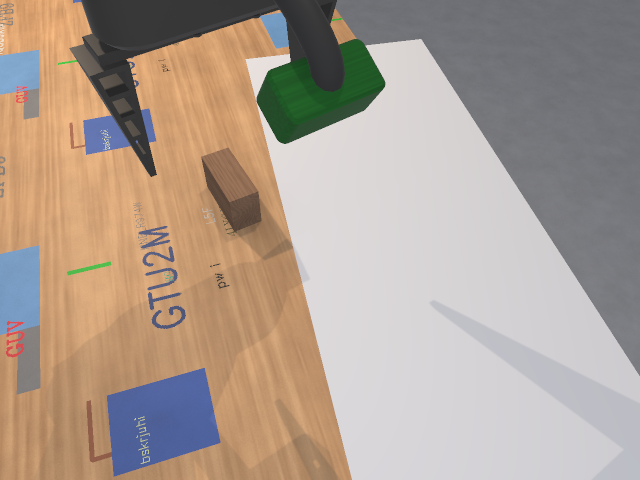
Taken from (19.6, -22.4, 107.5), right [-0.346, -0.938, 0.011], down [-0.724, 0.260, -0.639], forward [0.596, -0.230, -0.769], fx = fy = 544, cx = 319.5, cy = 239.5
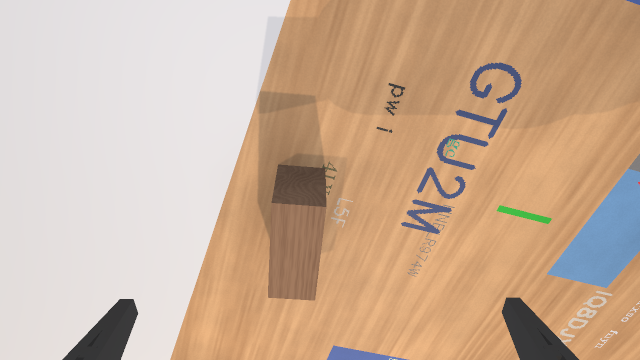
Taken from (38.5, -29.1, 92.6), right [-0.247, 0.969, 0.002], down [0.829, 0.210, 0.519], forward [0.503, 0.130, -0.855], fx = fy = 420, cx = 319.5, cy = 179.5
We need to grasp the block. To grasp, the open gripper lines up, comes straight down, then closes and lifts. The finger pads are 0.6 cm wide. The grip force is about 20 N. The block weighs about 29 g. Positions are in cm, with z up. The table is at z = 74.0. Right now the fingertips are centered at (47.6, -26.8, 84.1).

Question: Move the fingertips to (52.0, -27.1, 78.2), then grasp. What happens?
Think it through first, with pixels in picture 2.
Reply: Open fingertips: (174, 269) and (404, 269)
Their height above the table: 4.2 cm
Way in: clear.
Between the pads: nothing. They close 0.7 cm short of it.
Answer: The fingers miss it, and close on air.
